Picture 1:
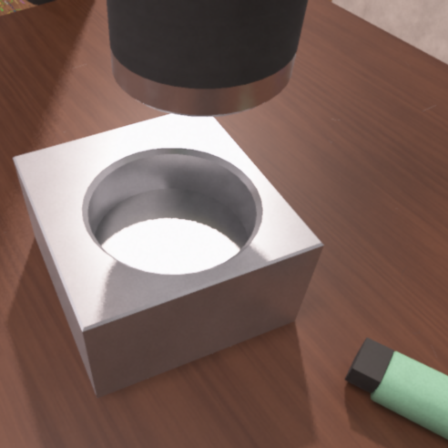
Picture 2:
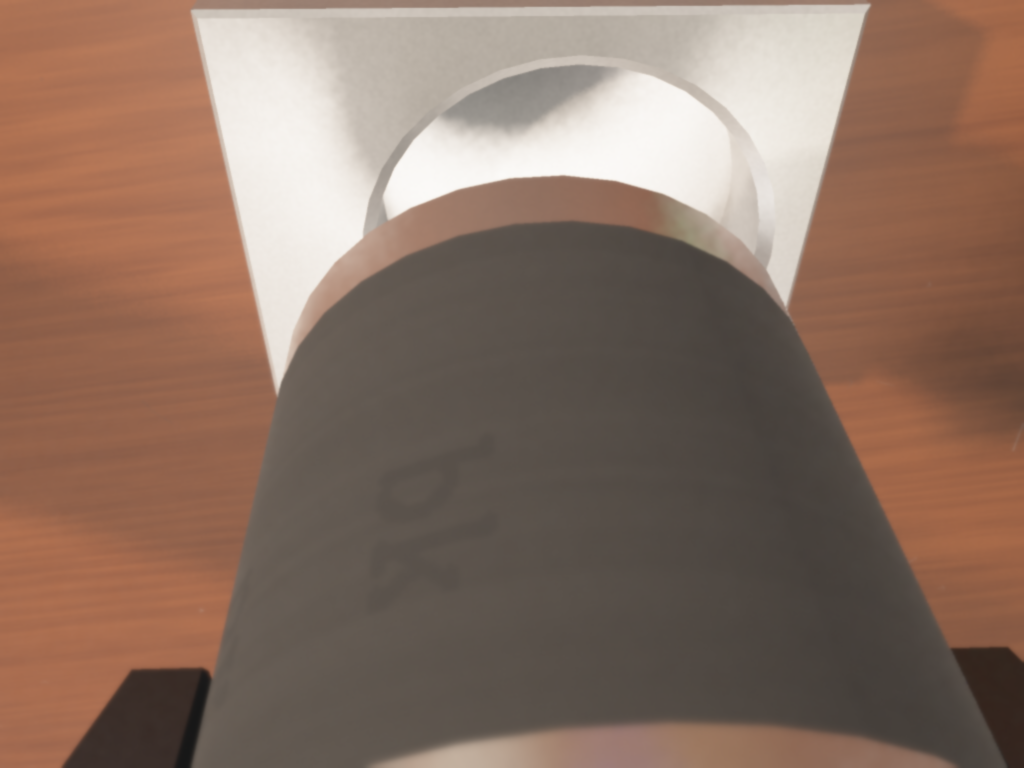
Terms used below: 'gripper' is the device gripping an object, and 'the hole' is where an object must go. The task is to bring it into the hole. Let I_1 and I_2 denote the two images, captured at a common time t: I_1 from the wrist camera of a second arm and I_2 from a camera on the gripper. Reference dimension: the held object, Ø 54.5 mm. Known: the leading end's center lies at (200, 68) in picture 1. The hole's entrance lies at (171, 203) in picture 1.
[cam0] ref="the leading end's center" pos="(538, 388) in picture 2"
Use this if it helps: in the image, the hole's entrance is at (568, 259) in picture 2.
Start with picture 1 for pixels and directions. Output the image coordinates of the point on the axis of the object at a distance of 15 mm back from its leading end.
(203, 19)

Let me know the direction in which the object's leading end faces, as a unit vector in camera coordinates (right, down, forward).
[0.03, 0.62, 0.78]

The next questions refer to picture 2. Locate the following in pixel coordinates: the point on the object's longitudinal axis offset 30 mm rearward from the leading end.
(564, 624)

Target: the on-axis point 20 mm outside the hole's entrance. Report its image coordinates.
(582, 337)

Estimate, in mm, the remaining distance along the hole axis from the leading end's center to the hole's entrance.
45 mm

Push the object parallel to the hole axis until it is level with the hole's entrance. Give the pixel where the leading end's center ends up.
(517, 189)

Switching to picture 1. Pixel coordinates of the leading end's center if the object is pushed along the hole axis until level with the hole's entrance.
(192, 180)

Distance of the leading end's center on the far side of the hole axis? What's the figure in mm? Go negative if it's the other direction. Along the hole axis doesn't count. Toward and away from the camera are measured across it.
13

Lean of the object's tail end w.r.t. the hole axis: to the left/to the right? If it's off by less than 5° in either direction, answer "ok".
ok

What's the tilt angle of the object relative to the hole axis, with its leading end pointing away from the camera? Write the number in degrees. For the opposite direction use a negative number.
0.0
